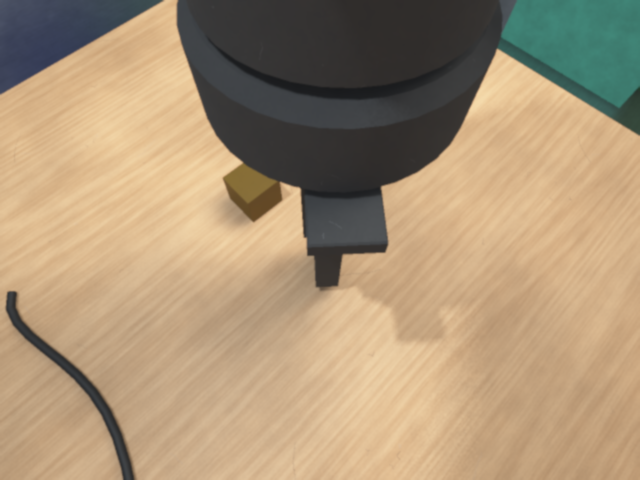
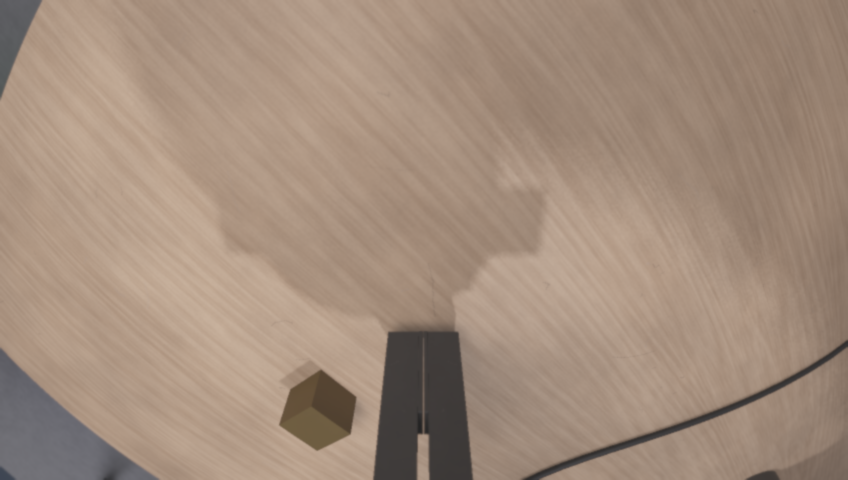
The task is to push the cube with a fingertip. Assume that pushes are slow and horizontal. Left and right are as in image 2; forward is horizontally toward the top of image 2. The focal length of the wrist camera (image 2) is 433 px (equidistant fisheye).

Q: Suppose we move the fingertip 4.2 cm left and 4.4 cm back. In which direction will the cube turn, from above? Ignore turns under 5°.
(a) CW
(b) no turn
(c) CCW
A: a

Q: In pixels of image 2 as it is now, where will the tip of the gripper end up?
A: [330, 414]
